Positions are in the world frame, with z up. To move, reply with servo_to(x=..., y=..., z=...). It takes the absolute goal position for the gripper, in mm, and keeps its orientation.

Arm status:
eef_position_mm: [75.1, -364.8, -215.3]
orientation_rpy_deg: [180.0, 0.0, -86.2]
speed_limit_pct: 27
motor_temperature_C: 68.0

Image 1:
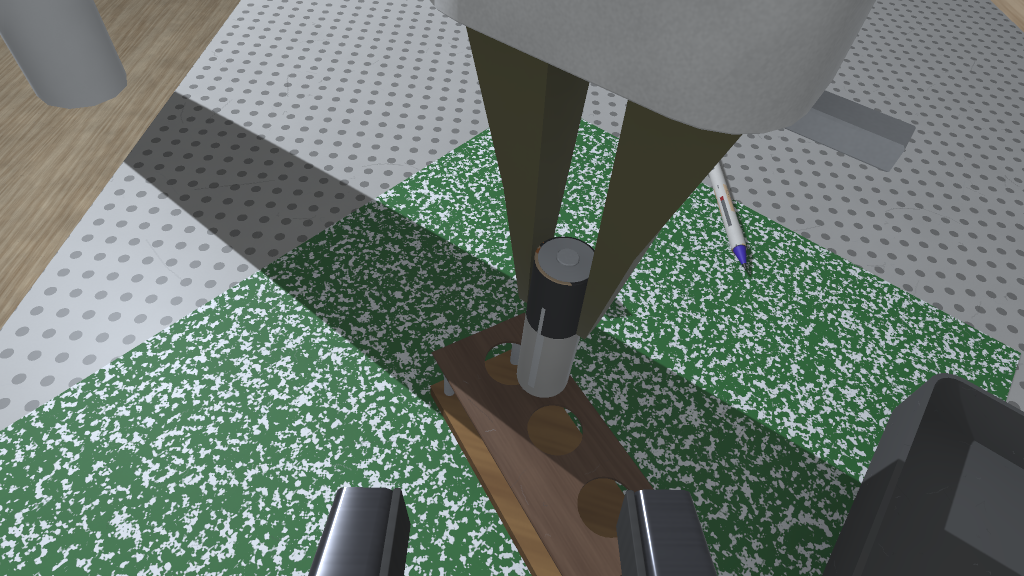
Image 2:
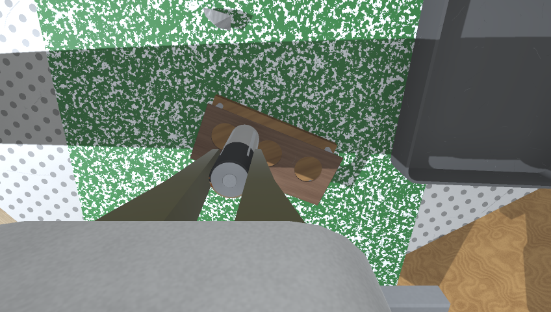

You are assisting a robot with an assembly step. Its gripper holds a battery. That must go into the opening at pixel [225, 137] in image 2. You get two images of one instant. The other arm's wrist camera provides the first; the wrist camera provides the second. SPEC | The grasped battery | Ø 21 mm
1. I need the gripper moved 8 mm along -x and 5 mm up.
servo_to(x=67.1, y=-364.8, z=-210.3)
